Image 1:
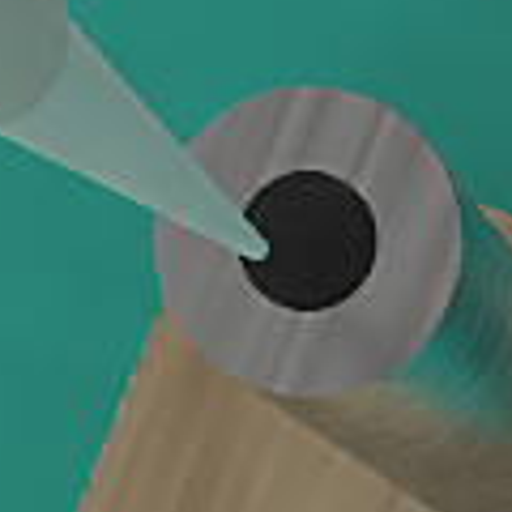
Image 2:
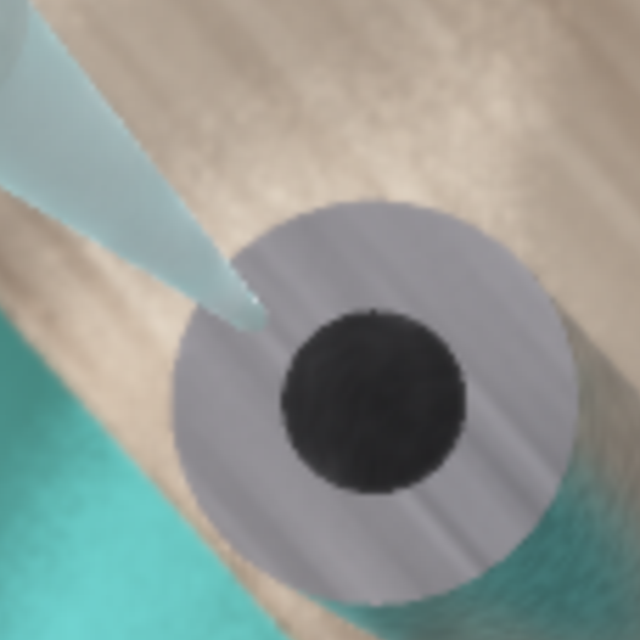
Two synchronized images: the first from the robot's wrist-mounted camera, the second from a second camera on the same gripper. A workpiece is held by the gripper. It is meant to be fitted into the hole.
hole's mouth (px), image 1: (307, 241)
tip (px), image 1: (256, 249)
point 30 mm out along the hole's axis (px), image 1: (141, 89)
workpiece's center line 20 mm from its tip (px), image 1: (128, 150)
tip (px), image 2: (251, 317)
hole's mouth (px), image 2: (374, 402)
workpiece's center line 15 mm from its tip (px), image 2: (136, 215)
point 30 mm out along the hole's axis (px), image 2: (155, 226)
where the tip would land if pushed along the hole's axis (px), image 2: (318, 370)
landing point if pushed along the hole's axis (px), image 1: (305, 289)
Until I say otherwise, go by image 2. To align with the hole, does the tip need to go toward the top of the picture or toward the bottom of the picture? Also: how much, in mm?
1.7 mm down
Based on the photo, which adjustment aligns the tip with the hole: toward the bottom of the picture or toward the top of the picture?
down
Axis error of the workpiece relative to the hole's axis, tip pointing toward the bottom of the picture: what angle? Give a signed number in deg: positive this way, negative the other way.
1
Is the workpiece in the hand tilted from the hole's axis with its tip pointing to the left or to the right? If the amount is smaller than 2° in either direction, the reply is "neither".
neither
